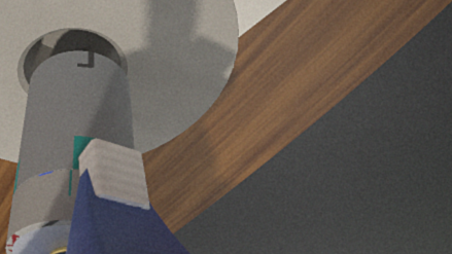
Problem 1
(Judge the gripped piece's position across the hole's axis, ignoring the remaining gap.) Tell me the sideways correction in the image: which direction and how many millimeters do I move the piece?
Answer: Left, 1.9 mm
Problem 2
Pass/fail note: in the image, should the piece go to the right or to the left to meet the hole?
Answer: To the left
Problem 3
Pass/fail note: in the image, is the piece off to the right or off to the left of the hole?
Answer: Off to the right
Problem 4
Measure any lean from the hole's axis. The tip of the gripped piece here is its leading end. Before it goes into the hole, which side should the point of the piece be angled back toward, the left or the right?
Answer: It should be angled back toward the left.
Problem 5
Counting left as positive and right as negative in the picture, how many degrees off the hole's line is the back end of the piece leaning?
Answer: 4°
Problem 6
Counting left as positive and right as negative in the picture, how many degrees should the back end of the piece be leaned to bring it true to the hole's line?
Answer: -4°
